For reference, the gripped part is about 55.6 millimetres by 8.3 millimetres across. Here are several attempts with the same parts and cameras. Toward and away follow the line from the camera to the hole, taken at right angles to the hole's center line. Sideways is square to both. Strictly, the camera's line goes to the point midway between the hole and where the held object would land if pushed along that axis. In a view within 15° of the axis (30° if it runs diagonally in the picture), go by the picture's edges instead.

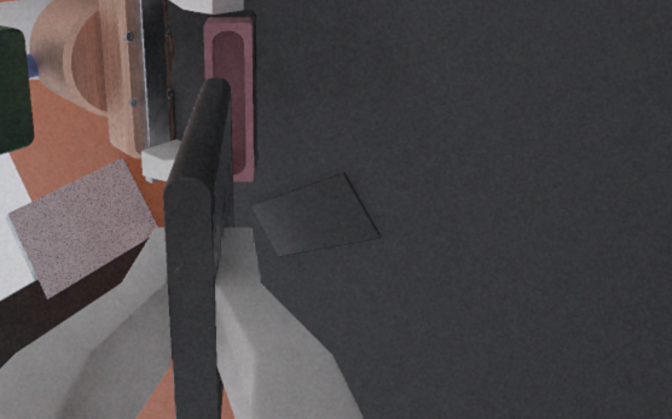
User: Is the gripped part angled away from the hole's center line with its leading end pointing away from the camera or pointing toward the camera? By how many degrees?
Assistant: 0°
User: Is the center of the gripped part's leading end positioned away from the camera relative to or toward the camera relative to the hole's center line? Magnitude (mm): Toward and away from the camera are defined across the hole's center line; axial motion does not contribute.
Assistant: 0 mm
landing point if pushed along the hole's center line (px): (229, 105)

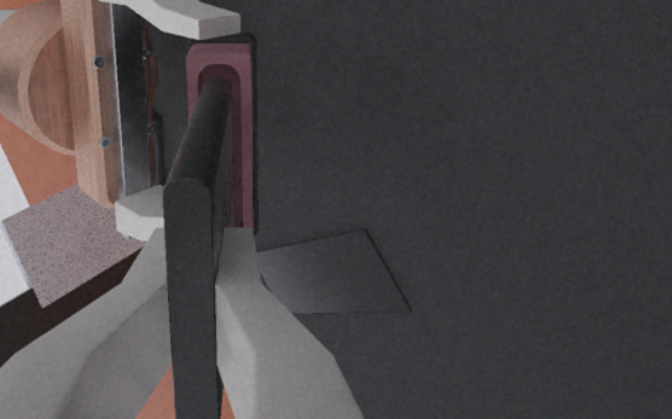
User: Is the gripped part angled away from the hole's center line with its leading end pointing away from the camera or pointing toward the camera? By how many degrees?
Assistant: 0°
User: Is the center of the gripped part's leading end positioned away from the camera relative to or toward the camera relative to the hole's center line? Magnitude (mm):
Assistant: away, 1 mm
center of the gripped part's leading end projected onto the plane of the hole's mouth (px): (220, 162)

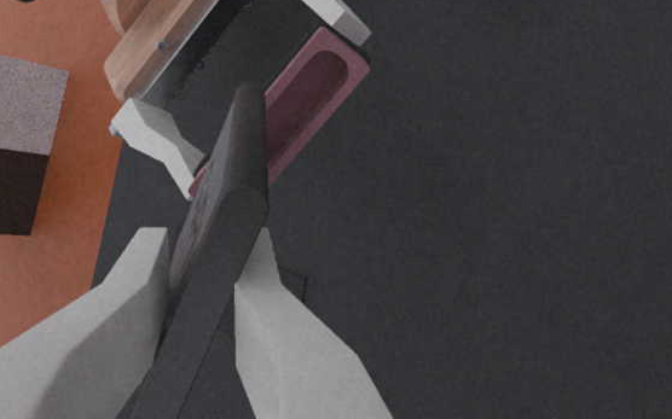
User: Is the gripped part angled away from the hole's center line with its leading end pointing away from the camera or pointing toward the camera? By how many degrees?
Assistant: toward, 3°
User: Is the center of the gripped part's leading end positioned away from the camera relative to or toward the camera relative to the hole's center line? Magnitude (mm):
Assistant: away, 14 mm
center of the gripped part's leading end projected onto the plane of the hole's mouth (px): (225, 160)

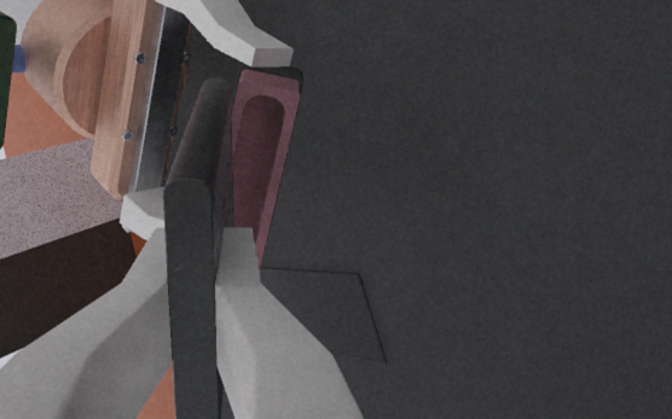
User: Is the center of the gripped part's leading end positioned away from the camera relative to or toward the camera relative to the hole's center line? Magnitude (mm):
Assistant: toward, 7 mm
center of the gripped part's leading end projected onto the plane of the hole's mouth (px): (221, 159)

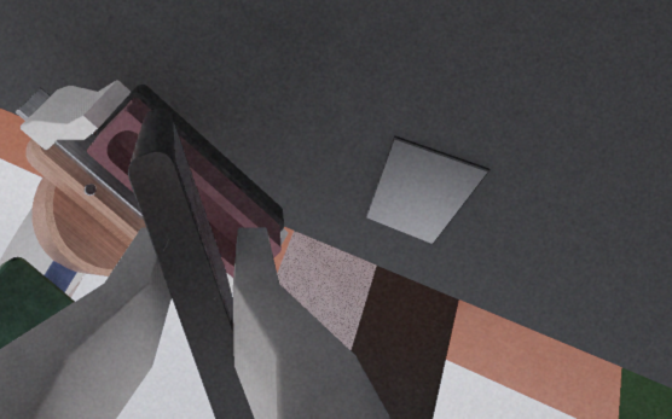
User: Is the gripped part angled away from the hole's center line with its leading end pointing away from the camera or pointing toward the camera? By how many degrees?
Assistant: away, 14°
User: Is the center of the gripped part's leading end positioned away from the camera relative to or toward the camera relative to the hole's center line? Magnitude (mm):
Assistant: toward, 5 mm
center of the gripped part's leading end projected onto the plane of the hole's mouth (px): (188, 187)

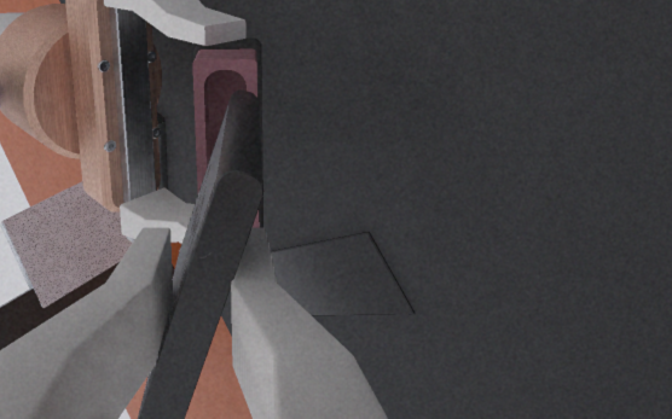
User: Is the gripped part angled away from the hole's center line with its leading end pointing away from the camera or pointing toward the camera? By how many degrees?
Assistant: away, 4°
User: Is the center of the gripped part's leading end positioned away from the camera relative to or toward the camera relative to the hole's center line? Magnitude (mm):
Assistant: away, 2 mm
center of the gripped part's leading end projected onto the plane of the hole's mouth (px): (219, 170)

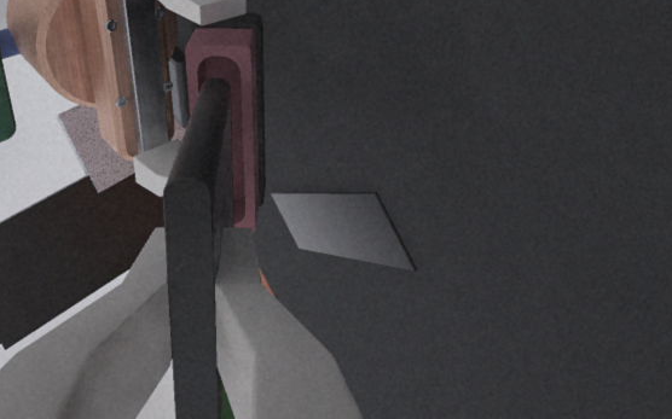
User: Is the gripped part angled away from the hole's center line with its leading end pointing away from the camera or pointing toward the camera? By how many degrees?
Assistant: away, 12°
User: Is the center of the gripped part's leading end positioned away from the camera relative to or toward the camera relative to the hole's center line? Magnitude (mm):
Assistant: away, 3 mm
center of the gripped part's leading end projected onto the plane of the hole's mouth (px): (222, 154)

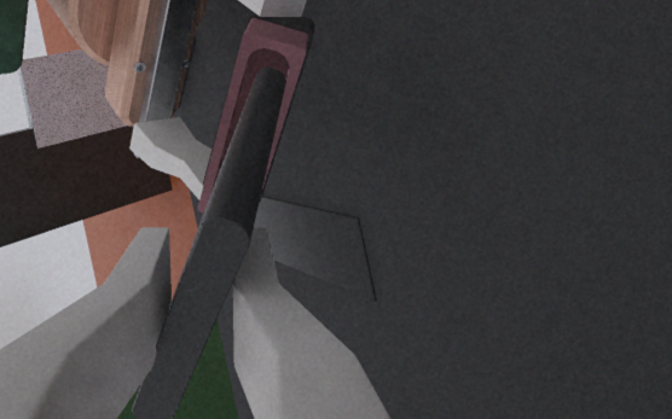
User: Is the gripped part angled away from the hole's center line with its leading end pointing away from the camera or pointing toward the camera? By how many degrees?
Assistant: 0°
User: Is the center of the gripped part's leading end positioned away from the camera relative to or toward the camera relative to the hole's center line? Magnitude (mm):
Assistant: toward, 2 mm
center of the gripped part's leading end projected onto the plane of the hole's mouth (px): (248, 131)
